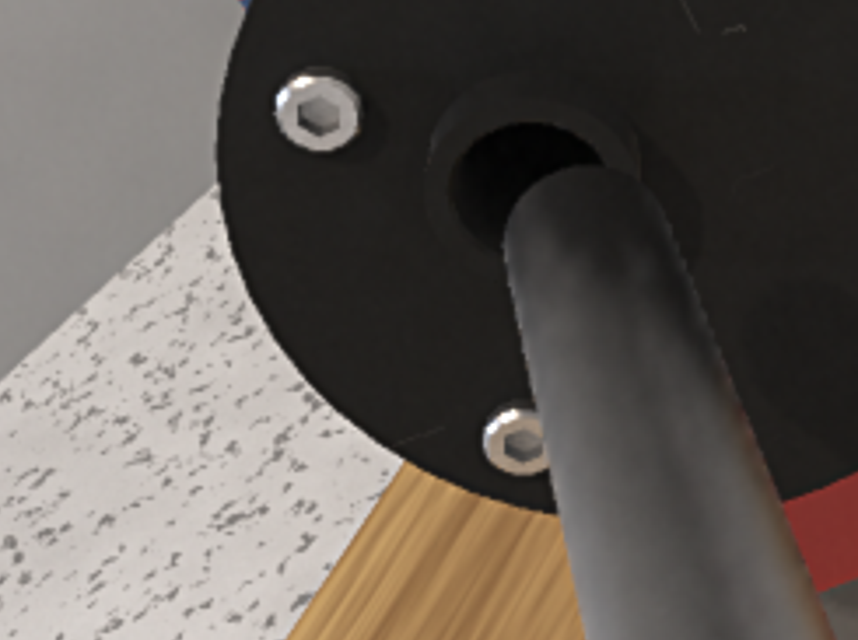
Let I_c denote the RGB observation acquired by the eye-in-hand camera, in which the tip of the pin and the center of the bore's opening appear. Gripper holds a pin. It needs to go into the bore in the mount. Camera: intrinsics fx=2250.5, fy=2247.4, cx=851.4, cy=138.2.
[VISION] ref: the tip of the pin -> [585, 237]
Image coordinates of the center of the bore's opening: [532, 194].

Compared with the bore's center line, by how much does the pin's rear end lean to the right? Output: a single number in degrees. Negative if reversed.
+7
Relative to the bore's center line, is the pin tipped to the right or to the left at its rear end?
right
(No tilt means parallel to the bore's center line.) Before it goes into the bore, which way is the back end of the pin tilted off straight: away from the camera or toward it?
The back end is tilted 8° toward the camera.
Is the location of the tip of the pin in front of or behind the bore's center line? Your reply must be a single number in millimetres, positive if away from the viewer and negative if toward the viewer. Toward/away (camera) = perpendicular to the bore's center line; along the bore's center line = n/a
-3.0
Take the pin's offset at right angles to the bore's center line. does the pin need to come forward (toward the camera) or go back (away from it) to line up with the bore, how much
back, 3.0 mm
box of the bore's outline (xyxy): [452, 124, 611, 262]
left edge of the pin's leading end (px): [517, 236]
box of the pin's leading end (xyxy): [517, 174, 651, 298]
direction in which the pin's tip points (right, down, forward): [-0.22, -0.34, 0.92]
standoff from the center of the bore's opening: 11.4 mm
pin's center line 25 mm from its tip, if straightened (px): [576, 434]
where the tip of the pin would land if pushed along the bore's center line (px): [588, 164]
